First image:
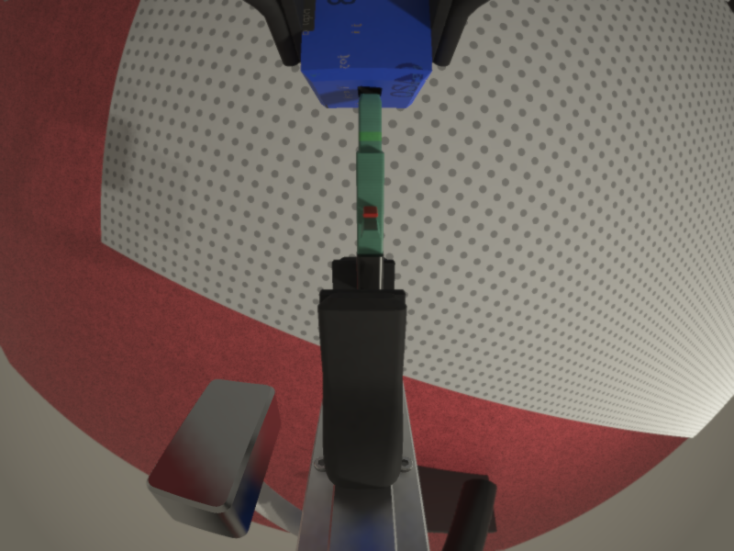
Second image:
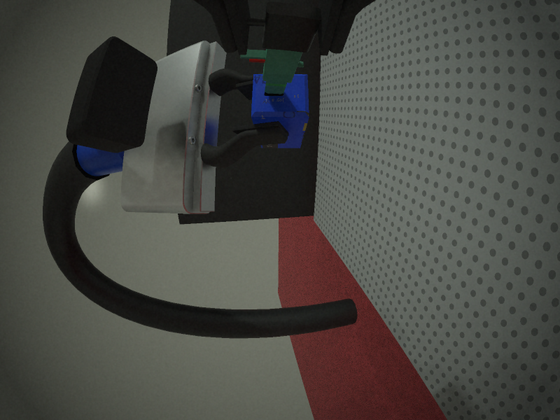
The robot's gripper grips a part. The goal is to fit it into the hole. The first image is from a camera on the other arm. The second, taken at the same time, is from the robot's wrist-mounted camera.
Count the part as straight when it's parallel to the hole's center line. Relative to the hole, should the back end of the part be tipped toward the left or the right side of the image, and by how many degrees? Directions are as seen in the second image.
Toward the left side, 8 degrees
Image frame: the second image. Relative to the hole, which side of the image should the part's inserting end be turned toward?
Right
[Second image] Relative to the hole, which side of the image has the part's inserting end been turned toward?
Left
